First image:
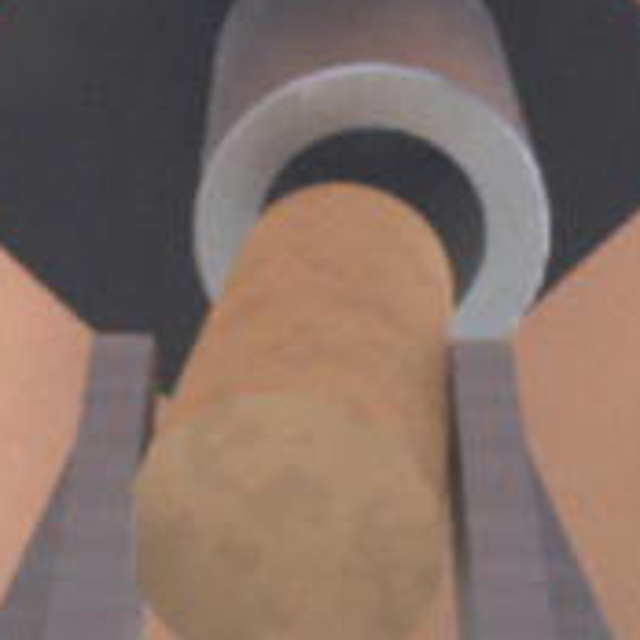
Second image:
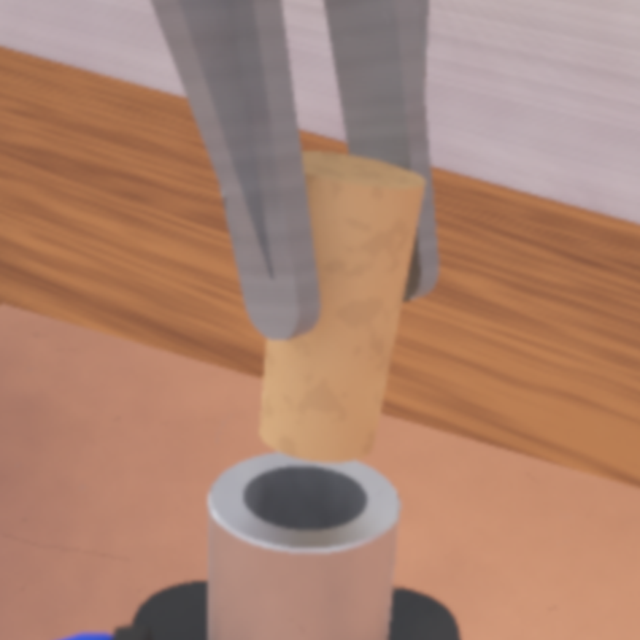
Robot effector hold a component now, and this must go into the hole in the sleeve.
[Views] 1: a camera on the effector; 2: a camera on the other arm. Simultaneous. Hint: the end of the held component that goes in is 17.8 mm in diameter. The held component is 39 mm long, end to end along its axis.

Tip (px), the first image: (342, 287)
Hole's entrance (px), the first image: (371, 235)
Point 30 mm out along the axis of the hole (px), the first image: (385, 403)
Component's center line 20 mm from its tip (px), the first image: (315, 402)
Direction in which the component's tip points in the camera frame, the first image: [0.13, -0.25, 0.96]
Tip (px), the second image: (317, 437)
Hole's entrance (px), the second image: (305, 496)
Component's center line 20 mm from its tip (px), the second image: (335, 306)
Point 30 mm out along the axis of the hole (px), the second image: (315, 305)
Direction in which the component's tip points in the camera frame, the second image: [-0.18, 0.89, 0.42]
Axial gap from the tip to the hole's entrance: 8.7 mm
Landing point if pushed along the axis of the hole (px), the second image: (314, 489)
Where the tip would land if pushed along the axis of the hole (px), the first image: (340, 244)
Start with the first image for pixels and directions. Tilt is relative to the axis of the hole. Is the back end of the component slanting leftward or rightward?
It slants leftward.
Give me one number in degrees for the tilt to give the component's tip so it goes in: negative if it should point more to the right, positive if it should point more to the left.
+6°
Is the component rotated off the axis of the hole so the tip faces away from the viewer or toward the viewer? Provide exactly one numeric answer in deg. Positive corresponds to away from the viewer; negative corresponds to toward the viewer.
+1
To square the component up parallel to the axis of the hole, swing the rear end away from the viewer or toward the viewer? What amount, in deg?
Away, 1°
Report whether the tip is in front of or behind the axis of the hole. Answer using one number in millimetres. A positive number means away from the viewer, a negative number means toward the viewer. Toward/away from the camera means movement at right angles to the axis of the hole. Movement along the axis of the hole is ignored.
+0.6
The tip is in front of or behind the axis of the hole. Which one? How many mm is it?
Behind, 0.6 mm
